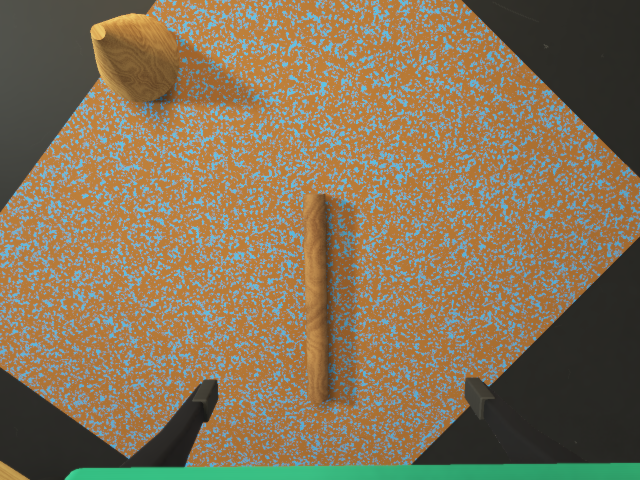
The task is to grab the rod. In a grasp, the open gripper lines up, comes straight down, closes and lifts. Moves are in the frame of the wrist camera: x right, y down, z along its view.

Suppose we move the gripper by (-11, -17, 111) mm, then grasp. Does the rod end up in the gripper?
No

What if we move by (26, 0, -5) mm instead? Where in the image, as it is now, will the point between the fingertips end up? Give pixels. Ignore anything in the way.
(407, 393)

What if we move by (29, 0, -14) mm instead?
(421, 402)
